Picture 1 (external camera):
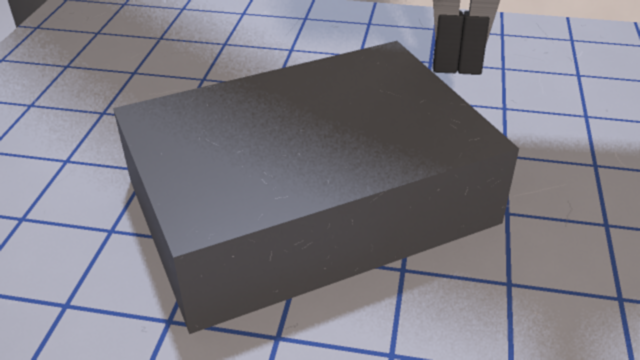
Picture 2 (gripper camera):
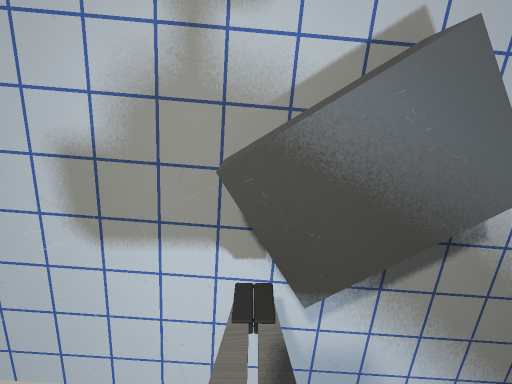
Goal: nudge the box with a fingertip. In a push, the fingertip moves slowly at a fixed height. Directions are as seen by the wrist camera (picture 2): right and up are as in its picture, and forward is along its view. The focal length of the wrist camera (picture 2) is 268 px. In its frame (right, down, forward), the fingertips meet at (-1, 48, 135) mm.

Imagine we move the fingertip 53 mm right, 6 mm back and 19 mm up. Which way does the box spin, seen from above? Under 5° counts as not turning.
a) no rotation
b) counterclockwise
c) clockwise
b
